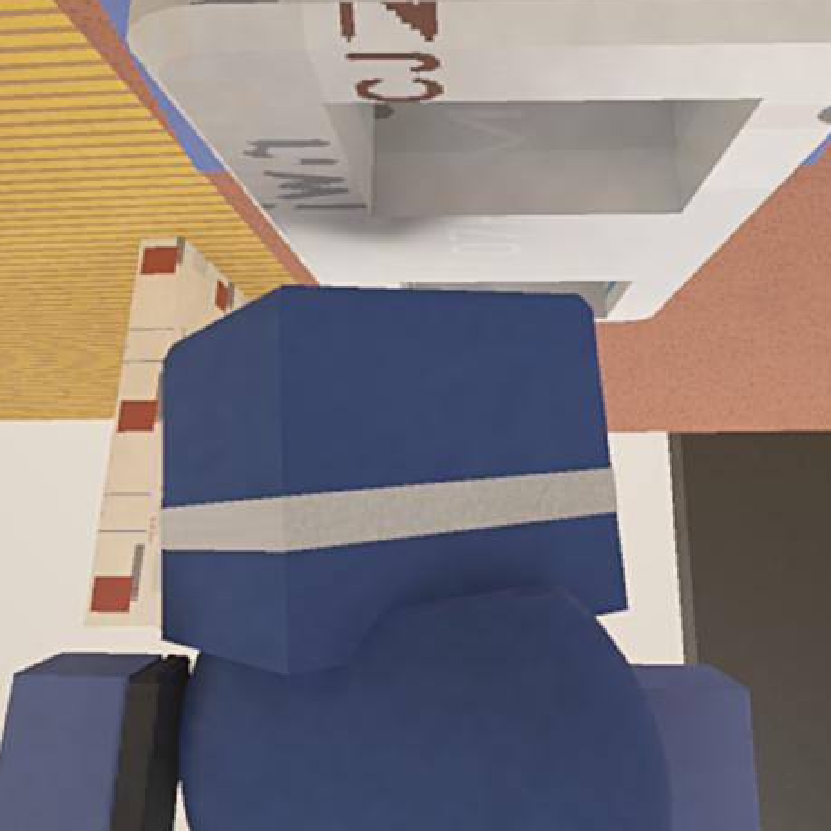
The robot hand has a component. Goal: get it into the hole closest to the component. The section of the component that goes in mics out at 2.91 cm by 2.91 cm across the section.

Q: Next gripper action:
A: Swing the component's rear end 4° left, pivoting on its tip. Roll it 33° counterclockwise, as seen from its rear end. Shift the component 14.2 mm right and 14.5 mm to the near side. Then push it straight in.

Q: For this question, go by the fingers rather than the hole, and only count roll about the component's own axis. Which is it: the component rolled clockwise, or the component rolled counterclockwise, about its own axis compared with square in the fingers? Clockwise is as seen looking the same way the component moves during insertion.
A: clockwise

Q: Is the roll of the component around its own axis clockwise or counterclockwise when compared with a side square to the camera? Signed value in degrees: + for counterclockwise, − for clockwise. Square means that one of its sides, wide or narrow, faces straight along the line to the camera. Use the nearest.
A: -27

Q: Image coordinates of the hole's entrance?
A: (533, 168)

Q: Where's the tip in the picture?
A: (368, 319)

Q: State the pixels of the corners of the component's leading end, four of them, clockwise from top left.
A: (172, 343), (283, 283), (579, 293), (424, 343)

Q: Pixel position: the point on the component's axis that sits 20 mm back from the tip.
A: (380, 551)

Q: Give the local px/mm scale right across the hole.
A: 12.3

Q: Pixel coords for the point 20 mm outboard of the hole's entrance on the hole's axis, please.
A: (540, 421)

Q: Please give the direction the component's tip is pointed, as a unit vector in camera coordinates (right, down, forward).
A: [-0.09, -0.95, 0.29]

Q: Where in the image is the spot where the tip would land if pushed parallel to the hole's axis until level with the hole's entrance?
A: (370, 215)

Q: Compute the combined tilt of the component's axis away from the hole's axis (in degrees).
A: 4
